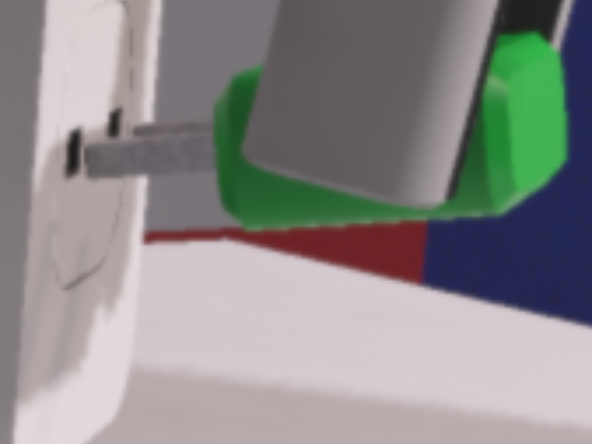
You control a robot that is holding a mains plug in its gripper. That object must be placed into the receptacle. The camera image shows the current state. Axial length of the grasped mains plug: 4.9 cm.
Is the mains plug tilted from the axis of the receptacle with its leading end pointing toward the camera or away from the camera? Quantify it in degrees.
away, 4 degrees
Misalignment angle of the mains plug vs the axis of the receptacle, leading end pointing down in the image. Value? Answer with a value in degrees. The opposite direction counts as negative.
9
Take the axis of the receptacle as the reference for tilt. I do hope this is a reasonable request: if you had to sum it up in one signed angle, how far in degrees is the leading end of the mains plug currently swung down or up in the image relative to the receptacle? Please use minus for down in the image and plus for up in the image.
-9°
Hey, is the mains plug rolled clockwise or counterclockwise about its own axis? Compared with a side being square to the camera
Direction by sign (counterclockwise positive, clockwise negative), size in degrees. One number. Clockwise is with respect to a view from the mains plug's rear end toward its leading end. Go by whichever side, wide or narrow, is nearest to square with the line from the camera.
5
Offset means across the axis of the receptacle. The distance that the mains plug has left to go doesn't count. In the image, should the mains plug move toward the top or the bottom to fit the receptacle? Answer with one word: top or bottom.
top
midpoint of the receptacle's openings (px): [94, 142]
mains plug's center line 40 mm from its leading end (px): [458, 125]
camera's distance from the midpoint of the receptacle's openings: 46.2 cm
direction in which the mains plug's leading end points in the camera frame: [-0.92, 0.04, 0.38]
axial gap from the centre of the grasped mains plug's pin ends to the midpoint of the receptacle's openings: 2.7 mm
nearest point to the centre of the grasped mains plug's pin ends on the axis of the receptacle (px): [116, 144]
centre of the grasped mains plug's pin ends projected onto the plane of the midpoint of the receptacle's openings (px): [92, 148]
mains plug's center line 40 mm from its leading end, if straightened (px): [460, 182]
